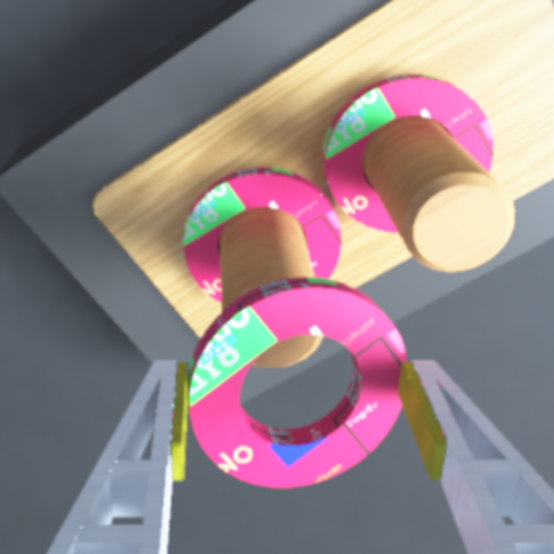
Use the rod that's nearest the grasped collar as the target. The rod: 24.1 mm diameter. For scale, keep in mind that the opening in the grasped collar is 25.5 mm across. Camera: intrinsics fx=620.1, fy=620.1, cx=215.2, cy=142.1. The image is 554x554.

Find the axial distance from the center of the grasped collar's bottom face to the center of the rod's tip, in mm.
14 mm
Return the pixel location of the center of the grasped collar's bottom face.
[294, 376]
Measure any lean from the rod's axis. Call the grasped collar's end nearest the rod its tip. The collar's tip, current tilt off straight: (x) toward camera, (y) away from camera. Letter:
y
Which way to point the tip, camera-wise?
Toward the camera.
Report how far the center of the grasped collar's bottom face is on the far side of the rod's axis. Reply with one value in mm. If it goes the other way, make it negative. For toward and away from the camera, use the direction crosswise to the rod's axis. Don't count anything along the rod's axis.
1
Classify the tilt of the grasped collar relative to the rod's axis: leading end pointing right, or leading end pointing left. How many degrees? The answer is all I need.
left, 11°
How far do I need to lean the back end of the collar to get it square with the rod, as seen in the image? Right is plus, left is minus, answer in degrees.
-11°
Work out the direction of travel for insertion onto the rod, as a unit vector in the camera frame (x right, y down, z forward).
[0.00, -0.36, 0.93]
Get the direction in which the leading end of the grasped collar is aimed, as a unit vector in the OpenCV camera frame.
[-0.17, -0.24, 0.96]
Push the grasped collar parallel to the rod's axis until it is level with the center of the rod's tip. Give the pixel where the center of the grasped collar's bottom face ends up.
[287, 332]
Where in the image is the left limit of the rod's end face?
[230, 337]
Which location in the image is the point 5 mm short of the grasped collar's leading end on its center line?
[301, 390]
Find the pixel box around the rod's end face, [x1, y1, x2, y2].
[230, 294, 317, 366]
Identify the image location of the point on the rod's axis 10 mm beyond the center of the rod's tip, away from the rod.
[278, 361]
